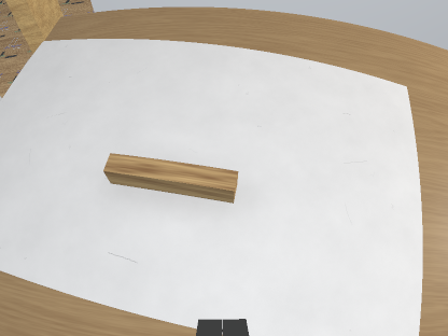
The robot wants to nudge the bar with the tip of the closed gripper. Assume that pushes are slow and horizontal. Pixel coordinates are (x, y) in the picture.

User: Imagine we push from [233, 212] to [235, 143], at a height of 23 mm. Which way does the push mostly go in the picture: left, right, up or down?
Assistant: up

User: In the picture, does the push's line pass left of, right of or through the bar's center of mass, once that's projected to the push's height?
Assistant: Right of it

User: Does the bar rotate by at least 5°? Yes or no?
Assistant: Yes
